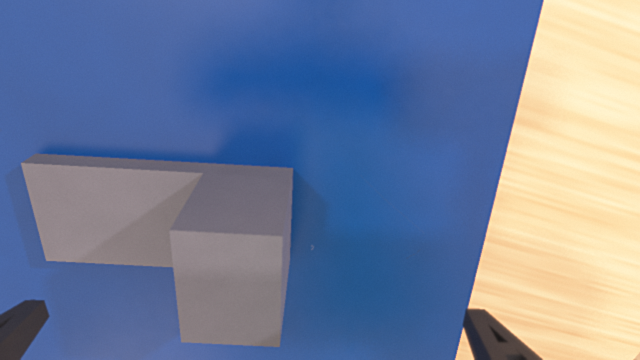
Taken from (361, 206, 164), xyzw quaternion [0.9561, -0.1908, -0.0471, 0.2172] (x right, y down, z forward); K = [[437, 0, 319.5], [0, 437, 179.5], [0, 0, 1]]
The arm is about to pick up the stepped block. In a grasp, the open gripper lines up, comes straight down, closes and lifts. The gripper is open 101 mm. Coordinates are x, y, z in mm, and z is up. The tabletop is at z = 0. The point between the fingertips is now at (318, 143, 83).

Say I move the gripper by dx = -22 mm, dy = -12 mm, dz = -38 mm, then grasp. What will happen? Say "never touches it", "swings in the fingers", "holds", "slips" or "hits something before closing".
holds

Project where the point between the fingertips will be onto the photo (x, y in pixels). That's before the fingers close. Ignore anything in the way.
(228, 276)

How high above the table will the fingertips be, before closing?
45 mm

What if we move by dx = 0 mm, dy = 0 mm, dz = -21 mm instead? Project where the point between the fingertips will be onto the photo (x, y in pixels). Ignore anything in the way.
(265, 261)
